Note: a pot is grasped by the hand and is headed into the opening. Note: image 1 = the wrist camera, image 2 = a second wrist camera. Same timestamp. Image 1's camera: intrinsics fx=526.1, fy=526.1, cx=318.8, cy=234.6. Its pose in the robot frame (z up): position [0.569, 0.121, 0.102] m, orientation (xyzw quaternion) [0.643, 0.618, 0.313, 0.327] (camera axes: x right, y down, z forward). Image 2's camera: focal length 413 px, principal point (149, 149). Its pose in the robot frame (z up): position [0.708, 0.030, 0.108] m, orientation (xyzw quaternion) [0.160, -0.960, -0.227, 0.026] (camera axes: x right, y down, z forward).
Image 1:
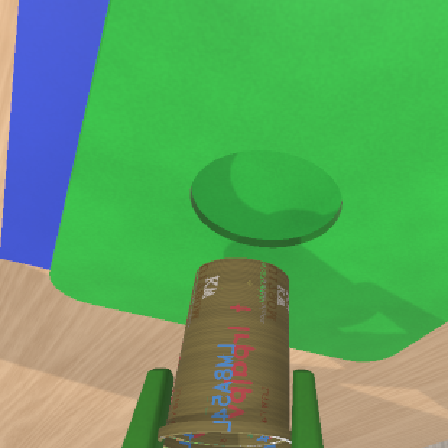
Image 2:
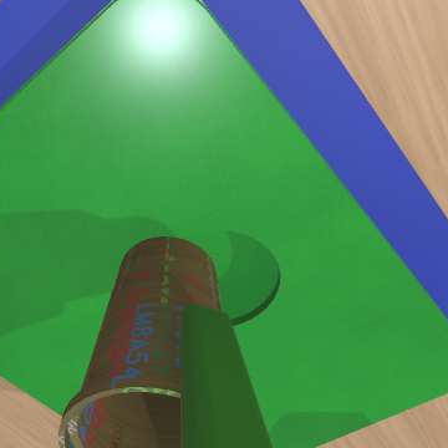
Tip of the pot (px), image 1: (242, 279)
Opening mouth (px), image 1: (266, 204)
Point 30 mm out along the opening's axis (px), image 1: (257, 316)
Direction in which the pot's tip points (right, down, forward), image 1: [0.01, -0.86, 0.52]
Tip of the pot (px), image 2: (167, 276)
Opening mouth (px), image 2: (214, 282)
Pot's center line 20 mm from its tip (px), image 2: (161, 346)
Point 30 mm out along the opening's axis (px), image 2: (230, 386)
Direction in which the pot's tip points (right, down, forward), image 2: [0.10, -0.41, 0.91]
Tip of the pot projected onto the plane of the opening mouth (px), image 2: (167, 246)
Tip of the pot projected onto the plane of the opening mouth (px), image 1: (246, 244)
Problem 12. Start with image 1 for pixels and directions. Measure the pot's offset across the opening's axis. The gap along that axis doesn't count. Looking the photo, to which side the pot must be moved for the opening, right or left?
Right
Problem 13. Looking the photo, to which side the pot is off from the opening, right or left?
Left
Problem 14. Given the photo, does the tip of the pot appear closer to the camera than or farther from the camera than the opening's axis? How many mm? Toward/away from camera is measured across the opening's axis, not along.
18 mm farther
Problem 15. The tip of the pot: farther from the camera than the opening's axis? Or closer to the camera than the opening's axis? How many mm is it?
18 mm farther
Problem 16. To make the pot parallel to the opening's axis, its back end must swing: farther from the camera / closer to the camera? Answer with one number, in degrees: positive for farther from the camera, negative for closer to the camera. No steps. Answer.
-5
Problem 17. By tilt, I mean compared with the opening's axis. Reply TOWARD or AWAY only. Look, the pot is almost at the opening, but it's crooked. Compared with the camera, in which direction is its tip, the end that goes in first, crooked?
TOWARD
